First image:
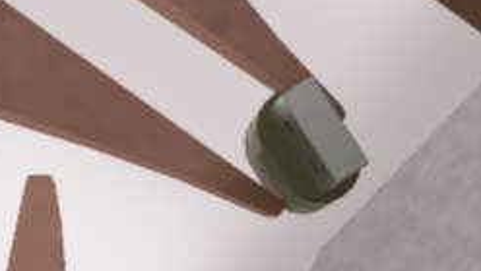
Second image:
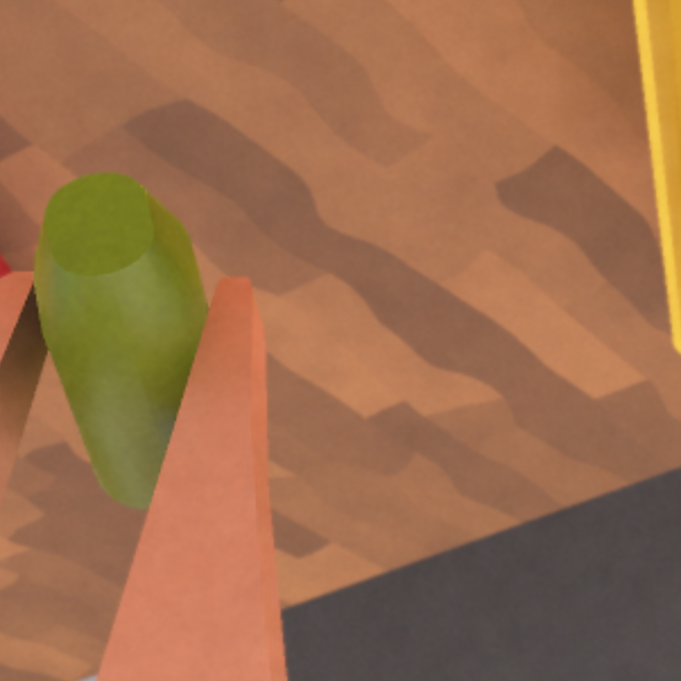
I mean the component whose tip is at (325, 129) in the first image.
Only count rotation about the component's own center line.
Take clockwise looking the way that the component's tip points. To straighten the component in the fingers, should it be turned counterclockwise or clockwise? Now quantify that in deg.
Clockwise, 23°

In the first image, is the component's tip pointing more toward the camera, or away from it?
Toward
